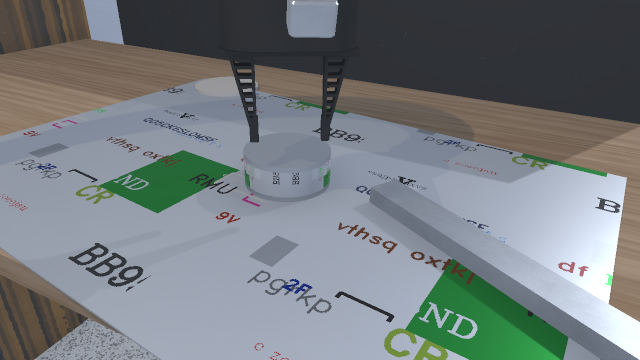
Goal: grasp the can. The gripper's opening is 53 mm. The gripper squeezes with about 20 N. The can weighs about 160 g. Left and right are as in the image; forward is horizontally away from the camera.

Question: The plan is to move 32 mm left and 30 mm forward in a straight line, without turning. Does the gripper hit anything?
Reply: No.
